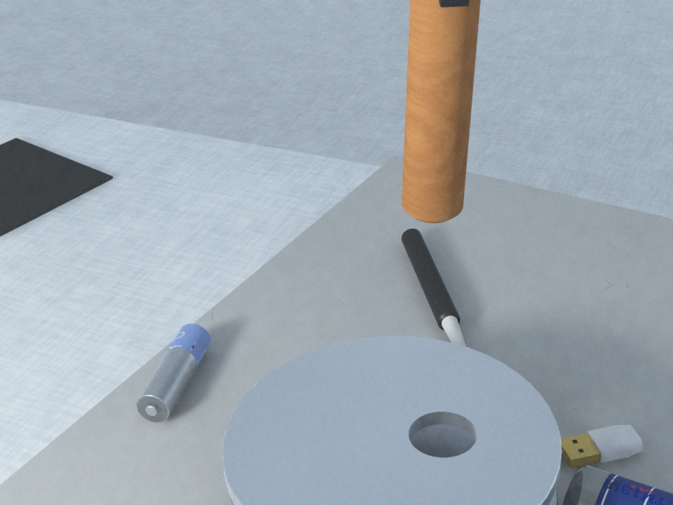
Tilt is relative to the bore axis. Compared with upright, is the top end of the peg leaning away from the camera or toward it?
toward
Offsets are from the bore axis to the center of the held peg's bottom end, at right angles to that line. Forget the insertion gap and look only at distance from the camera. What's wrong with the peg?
Too far from the camera.
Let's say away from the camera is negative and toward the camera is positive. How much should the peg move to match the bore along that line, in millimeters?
+3 mm
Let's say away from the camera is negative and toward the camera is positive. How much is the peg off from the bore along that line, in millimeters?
-3 mm
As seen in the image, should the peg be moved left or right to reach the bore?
Right
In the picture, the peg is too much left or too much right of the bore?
Too much left
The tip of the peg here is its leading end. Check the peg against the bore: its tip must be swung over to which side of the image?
Right
